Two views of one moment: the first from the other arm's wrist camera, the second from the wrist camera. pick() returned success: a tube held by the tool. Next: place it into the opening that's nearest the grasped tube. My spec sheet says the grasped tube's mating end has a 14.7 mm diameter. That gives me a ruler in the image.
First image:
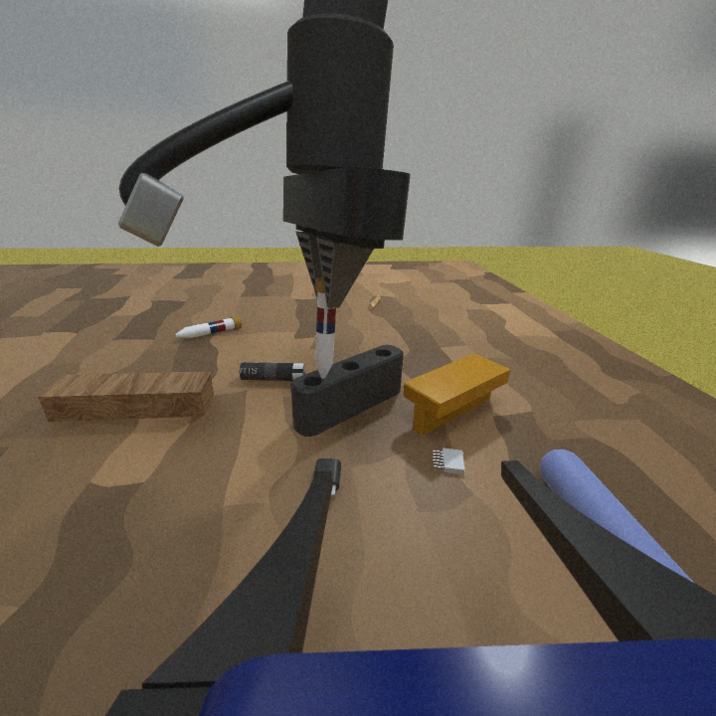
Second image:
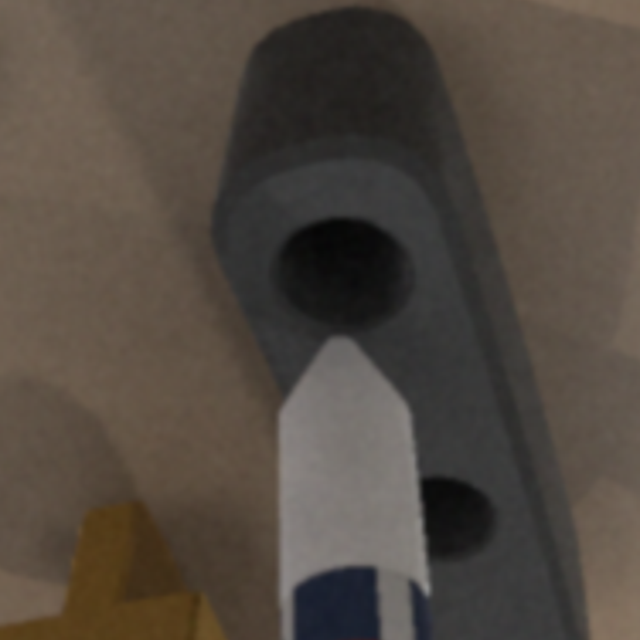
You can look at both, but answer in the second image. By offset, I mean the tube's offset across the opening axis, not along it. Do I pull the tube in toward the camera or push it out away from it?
Pull it in toward the camera, 9.5 mm.

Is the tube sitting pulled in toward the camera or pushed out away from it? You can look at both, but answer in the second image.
Pushed out away from the camera, 9.5 mm.

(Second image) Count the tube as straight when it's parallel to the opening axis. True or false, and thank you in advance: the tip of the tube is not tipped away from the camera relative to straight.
True

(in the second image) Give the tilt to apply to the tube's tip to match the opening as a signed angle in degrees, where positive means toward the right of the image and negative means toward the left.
+4.0°

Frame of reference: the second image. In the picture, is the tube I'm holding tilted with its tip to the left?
Yes
